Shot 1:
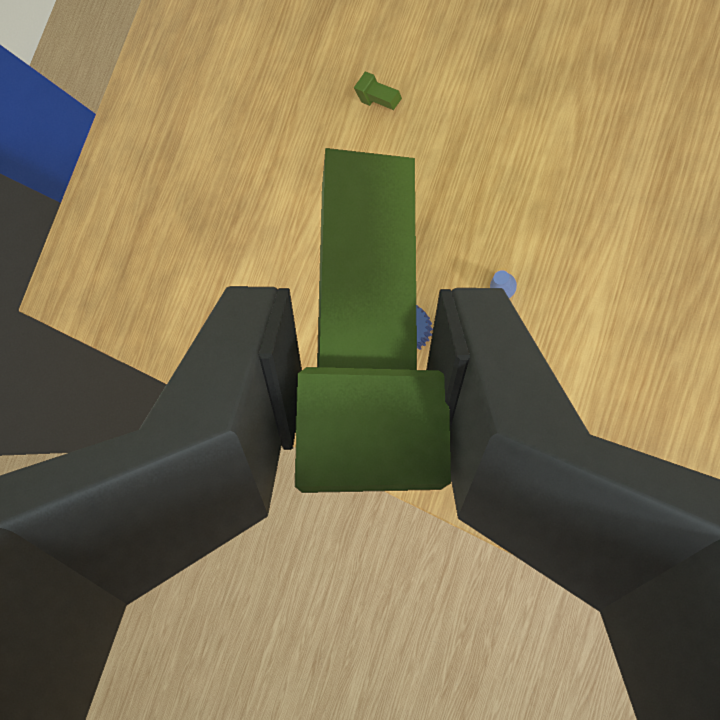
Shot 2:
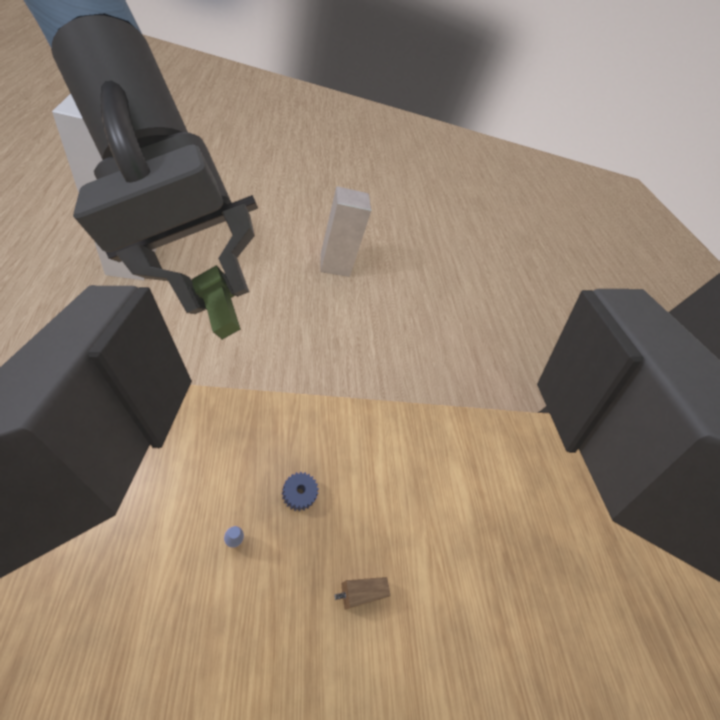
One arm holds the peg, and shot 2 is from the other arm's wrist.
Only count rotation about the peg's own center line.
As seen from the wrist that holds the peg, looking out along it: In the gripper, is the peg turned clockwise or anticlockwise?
Clockwise
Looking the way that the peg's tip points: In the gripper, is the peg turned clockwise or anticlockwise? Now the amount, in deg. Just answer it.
Clockwise, 9°
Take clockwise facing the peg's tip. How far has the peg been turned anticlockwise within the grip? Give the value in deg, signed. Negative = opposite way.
9
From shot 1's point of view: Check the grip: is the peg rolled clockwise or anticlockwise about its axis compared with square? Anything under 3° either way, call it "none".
Clockwise
